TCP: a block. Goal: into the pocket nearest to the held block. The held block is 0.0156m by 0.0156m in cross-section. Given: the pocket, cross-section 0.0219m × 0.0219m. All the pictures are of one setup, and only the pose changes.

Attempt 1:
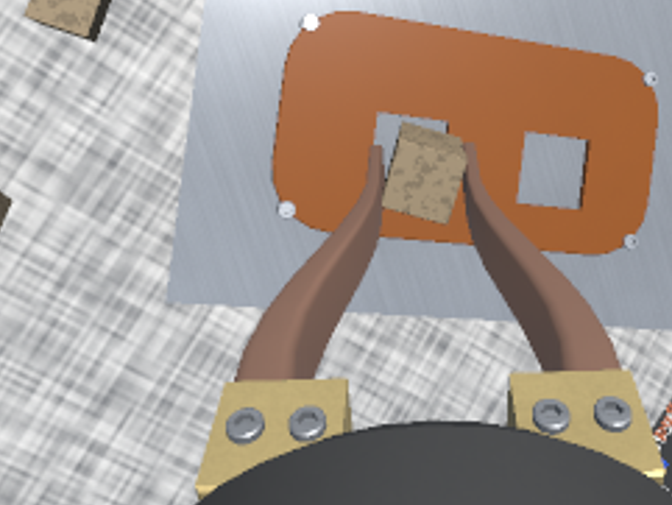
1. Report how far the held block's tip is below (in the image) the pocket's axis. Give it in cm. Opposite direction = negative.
-0.03

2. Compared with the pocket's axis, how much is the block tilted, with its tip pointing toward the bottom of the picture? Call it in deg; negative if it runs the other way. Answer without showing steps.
-8

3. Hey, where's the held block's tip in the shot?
[422, 157]

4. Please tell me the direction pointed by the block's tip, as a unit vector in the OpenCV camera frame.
[-0.02, -0.16, 0.99]

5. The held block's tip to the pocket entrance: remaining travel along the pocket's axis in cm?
Hard to tell from nearly end-on: about 1.30 to 3.50 cm. A side view would settle it.

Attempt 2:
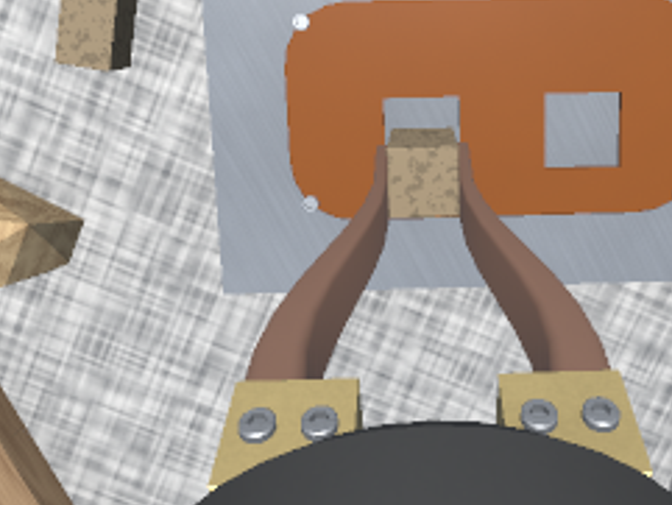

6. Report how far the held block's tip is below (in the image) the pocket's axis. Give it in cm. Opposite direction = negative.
0.21

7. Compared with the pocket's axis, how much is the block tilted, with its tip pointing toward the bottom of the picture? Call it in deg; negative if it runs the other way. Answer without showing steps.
0

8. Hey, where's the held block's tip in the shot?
[422, 158]

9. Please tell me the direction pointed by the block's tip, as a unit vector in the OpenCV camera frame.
[-0.02, -0.16, 0.99]

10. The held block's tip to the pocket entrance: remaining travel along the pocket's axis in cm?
Hard to tell from nearly end-on: about 1.10 to 3.40 cm. A side view would settle it.

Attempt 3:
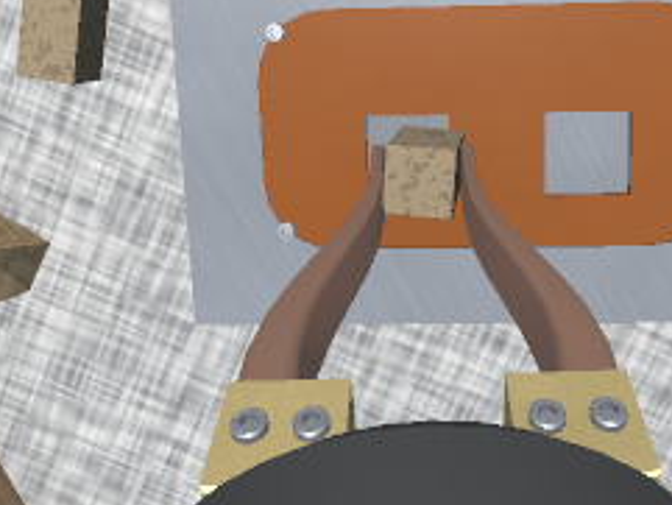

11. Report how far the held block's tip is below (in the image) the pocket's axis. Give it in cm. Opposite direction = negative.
-0.03

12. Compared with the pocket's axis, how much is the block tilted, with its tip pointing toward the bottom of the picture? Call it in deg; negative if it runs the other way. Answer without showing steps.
0

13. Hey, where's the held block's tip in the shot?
[432, 158]

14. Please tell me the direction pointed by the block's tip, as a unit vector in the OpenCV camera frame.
[0.10, -0.16, 0.98]

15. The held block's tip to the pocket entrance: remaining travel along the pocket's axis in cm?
Hard to tell from nearly end-on: about 0.00 to 1.20 cm. A side view would settle it.

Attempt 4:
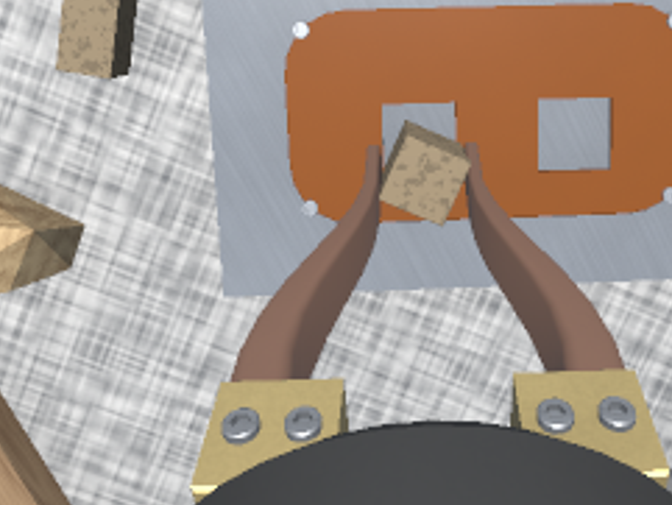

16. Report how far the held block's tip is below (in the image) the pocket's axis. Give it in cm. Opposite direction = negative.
0.00

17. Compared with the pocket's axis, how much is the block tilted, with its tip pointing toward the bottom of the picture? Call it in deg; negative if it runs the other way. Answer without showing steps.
1

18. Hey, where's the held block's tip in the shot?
[420, 159]

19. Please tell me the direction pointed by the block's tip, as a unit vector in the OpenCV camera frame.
[-0.05, -0.14, 0.99]

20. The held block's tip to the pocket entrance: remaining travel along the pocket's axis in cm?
Hard to tell from nearly end-on: about 1.60 to 3.90 cm. A side view would settle it.

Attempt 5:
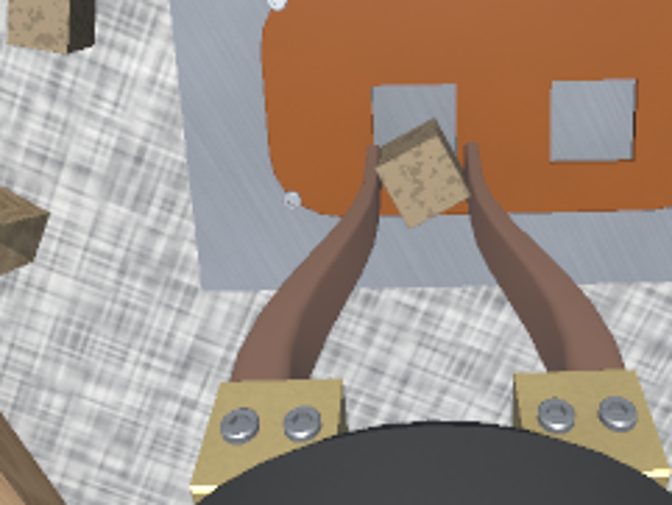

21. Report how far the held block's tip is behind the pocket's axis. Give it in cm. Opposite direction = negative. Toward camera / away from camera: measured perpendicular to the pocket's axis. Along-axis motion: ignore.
0.71

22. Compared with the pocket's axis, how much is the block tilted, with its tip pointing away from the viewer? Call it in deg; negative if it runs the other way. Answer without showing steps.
6

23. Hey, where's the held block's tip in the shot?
[422, 157]

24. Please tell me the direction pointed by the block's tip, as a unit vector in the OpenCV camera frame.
[-0.02, -0.16, 0.99]

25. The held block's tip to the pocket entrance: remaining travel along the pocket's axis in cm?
Hard to tell from nearly end-on: about 0.00 to 1.30 cm. A side view would settle it.

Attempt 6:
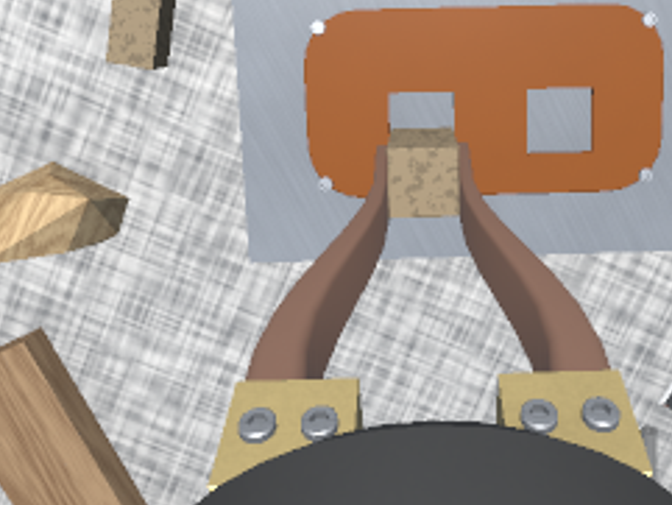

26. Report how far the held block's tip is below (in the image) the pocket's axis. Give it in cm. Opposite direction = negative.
0.00

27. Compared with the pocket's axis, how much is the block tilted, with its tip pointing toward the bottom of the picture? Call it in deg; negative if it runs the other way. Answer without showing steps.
0

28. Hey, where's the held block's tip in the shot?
[422, 157]

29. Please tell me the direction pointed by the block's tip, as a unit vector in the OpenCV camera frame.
[-0.02, -0.16, 0.99]

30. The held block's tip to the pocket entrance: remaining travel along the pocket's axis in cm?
Hard to tell from nearly end-on: about 4.40 to 6.90 cm. A side view would settle it.

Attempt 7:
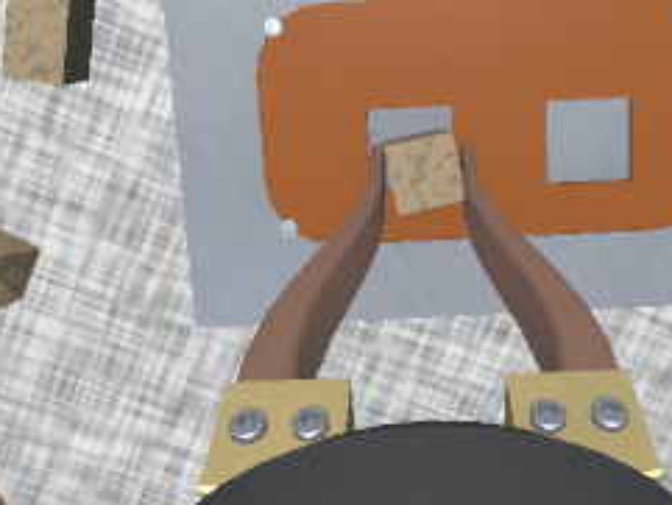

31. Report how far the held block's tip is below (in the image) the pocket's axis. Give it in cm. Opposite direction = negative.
0.33

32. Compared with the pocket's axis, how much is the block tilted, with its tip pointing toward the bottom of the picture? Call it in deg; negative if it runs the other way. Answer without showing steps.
7

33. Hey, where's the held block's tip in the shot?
[418, 164]

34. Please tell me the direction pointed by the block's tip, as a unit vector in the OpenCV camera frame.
[-0.07, -0.03, 1.00]

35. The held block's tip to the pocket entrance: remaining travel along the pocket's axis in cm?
Hard to tell from nearly end-on: about 0.00 to 1.20 cm. A side view would settle it.

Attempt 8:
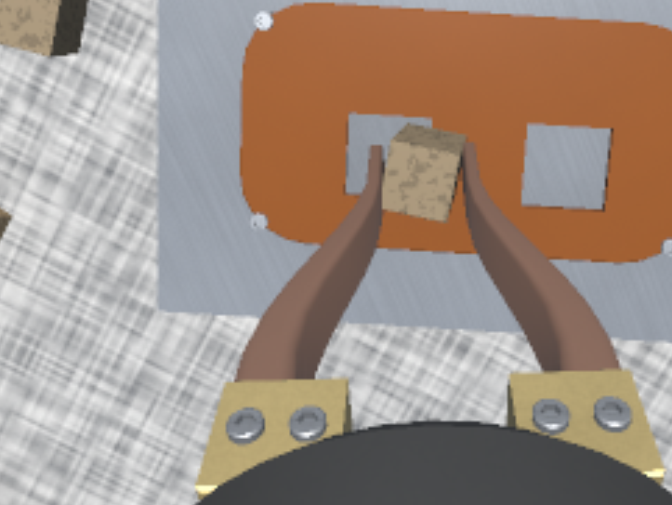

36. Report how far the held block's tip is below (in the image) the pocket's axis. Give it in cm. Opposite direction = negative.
-0.02

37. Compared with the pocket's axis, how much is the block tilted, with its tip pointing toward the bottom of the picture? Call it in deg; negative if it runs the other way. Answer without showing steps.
0

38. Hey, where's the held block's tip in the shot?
[431, 158]

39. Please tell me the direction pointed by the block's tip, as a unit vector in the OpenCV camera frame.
[0.10, -0.15, 0.98]

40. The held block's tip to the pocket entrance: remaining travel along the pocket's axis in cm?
Hard to tell from nearly end-on: about 0.00 to 1.10 cm. A side view would settle it.
